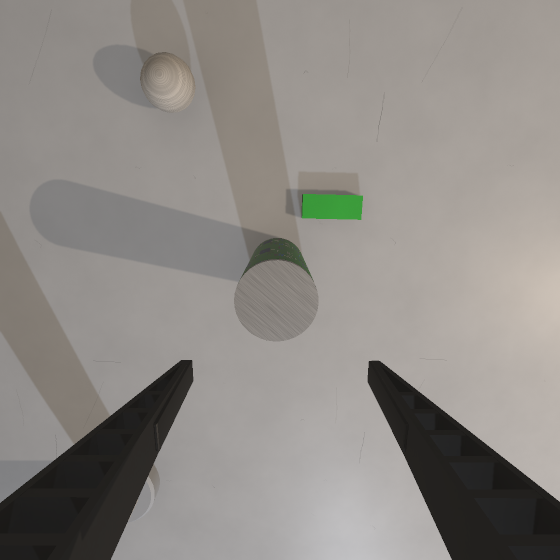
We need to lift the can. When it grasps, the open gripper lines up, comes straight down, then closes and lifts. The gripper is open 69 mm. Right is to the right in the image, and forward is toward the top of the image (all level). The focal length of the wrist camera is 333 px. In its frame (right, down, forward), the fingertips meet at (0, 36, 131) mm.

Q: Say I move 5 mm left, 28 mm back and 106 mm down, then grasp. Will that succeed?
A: No.

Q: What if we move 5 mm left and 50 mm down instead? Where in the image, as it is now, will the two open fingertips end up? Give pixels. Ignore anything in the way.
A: (207, 324) and (335, 325)

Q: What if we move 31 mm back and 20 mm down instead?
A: (207, 409) and (352, 409)

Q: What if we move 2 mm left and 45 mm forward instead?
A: (181, 258) and (370, 259)

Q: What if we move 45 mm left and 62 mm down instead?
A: (140, 317) and (261, 318)

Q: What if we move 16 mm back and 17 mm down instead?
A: (204, 385) and (356, 385)

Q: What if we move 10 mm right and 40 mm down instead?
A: (232, 332) and (367, 333)

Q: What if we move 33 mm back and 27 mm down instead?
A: (210, 404) and (349, 405)

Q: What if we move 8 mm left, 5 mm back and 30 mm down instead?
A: (192, 348) and (334, 349)
